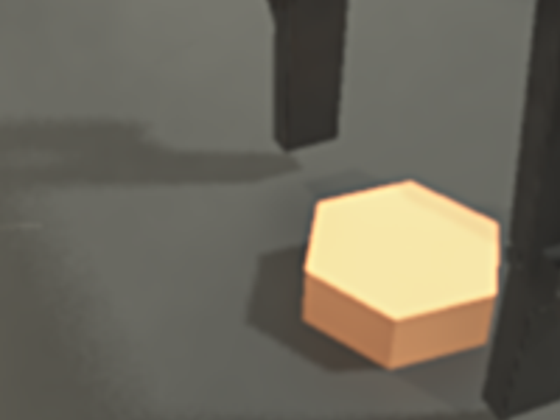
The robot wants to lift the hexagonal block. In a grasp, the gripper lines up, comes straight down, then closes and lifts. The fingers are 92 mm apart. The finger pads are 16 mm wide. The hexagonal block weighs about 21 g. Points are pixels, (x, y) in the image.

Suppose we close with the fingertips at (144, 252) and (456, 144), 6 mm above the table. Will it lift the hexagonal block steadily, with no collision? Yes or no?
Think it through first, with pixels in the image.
Way in: clear.
Between the pads: nothing. They close 6 mm to the side of it.
Answer: No
